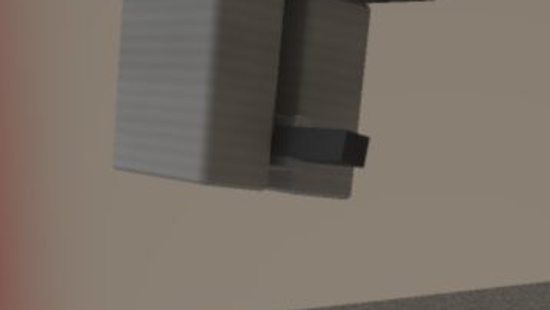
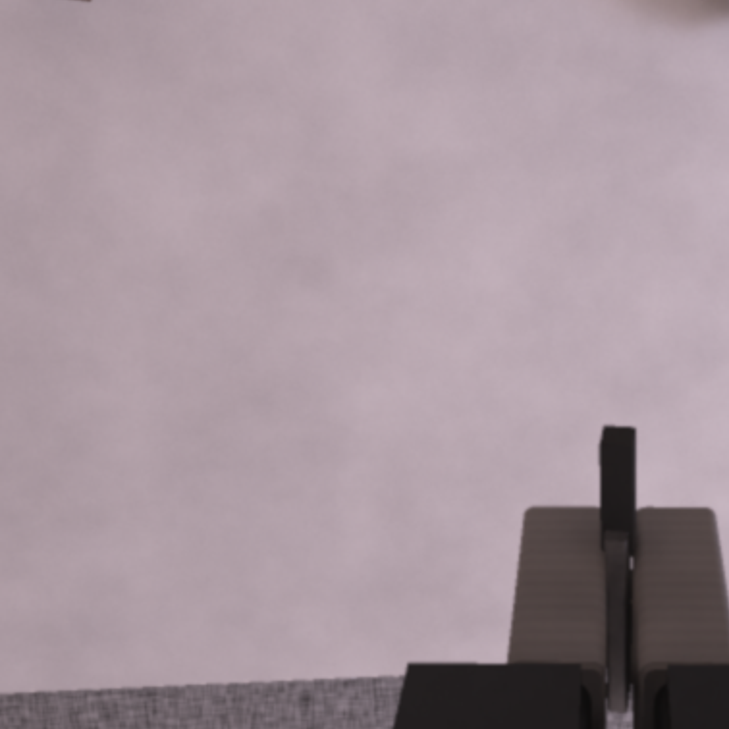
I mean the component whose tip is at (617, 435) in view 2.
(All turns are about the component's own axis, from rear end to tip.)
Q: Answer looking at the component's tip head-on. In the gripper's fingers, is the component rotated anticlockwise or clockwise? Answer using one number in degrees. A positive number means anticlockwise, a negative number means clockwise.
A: -7
